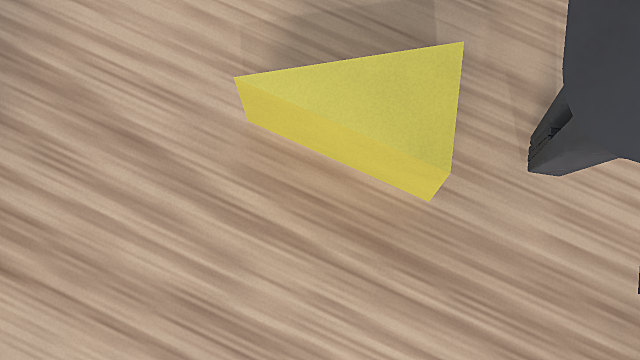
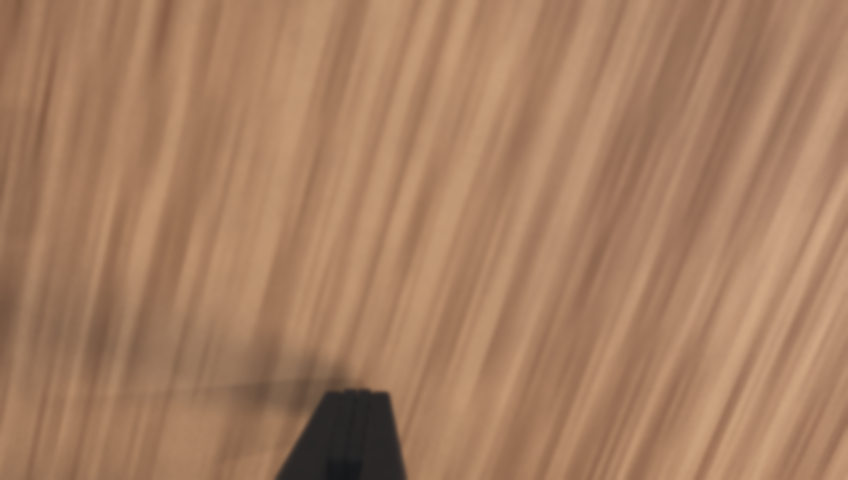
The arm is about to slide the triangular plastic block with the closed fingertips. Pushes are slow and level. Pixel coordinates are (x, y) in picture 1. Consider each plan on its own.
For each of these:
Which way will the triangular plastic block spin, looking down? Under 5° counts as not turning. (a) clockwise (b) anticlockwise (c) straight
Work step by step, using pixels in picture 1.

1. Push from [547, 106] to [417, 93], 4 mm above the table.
Center of mass: [376, 118]
Looking along the push, its line passes 15 mm right of the center of mass.
Pushing on the right turns it counterclockwise.
Answer: b

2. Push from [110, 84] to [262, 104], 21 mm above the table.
Center of mass: [376, 118]
The line of the push goes through the center of mass.
That leaves almost no lever to turn it.
Answer: c

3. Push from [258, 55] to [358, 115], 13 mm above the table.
Center of mass: [376, 118]
The line of the push goes through the center of mass.
The fingertip meets that side 49° from head-on, so it slides along it, and the force ends up right of the center of mass.
That turns it counterclockwise.
Answer: b

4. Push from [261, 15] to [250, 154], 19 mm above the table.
Center of mass: [376, 118]
Looking along the push, its line passes 38 mm right of the center of mass.
Pushing on the right turns it counterclockwise.
Answer: b
